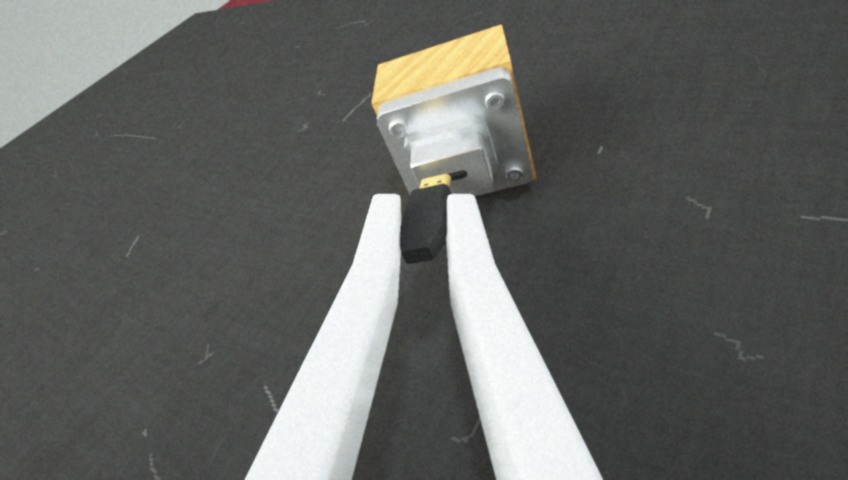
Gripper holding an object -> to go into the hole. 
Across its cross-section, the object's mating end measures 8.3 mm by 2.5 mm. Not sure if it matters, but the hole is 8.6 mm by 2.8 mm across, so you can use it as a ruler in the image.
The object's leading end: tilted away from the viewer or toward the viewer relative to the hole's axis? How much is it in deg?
4.3° away
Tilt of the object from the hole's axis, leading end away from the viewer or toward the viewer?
Away
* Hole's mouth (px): (452, 176)
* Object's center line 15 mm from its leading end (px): (427, 214)
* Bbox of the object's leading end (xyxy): [421, 173, 451, 185]
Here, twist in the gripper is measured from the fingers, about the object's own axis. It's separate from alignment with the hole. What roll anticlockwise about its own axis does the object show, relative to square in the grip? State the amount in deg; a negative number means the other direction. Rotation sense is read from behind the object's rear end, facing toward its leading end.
20.9
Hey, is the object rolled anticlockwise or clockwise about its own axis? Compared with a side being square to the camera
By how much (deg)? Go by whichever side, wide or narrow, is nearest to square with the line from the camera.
31.5° anticlockwise
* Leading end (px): (436, 179)
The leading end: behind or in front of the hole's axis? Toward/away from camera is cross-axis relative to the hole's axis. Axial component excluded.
In front
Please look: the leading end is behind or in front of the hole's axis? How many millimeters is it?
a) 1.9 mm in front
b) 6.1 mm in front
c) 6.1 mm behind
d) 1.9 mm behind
a
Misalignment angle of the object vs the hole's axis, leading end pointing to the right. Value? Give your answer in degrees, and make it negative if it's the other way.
8.1
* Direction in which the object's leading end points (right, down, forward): [0.16, -0.65, 0.74]
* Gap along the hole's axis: 3.4 mm
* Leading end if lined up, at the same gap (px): (452, 184)
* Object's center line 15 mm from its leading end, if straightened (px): (436, 218)
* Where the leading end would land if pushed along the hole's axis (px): (436, 172)
